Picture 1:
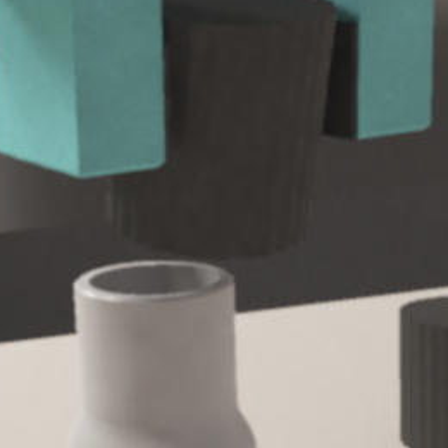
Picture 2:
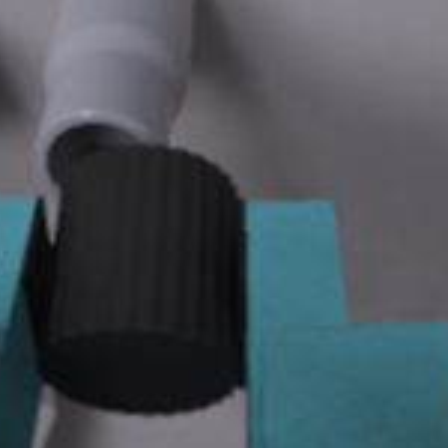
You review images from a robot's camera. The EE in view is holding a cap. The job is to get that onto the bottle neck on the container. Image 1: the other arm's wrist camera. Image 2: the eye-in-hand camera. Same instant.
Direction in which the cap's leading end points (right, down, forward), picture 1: [0.01, 0.92, 0.39]
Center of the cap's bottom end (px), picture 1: x=205, y=219
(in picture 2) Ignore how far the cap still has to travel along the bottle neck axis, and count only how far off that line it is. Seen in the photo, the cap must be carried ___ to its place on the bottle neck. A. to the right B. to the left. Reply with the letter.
B
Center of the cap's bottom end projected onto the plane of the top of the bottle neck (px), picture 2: x=153, y=170
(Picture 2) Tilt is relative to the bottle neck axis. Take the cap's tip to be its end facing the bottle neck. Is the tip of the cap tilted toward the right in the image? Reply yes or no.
no
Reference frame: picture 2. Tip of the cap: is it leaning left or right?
Left.
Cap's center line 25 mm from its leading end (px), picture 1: x=221, y=39
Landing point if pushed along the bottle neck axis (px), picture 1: x=207, y=270
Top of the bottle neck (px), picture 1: x=152, y=278
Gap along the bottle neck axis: 7 mm
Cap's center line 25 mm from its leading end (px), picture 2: x=140, y=345
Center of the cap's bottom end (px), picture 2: x=150, y=199
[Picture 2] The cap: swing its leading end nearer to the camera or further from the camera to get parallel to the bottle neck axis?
Further
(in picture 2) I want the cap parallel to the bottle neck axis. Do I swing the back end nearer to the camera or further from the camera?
Nearer
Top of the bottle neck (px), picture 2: x=100, y=166
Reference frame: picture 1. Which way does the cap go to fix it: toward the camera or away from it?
Toward the camera, 4 mm.
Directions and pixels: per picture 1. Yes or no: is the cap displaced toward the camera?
No
